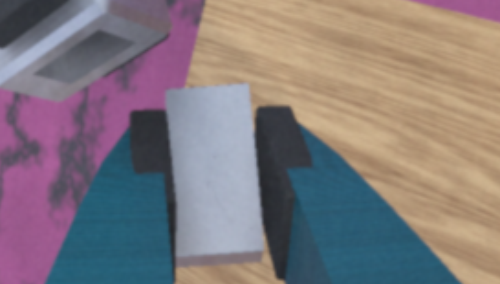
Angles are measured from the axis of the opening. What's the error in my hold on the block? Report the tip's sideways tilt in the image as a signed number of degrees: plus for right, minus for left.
10°
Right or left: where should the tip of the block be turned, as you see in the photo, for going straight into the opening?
left
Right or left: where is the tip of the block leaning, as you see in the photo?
right
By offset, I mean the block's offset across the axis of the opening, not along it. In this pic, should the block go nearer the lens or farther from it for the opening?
Nearer
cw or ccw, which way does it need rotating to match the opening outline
ccw
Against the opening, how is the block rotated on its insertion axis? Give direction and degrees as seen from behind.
Clockwise 36°
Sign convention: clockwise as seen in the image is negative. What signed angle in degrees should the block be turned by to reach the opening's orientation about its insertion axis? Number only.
36
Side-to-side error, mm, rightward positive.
21.2 mm
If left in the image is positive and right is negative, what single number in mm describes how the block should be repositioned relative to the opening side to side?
+21.2 mm
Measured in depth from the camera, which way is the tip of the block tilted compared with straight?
Away from the camera
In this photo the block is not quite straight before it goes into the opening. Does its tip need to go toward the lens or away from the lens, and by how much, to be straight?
Toward the lens, 4°
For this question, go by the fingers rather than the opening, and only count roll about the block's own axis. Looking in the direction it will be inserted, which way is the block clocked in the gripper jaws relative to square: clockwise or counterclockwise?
Counterclockwise
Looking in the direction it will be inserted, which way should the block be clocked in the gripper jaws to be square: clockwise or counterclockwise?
Clockwise
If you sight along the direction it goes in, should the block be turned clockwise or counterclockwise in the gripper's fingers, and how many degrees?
Clockwise, 6 degrees
